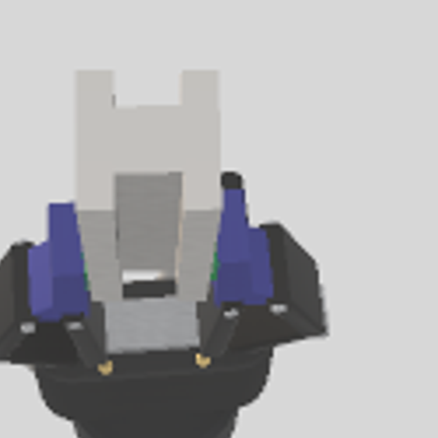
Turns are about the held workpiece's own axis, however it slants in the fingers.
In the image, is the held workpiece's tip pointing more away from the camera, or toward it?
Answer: Toward
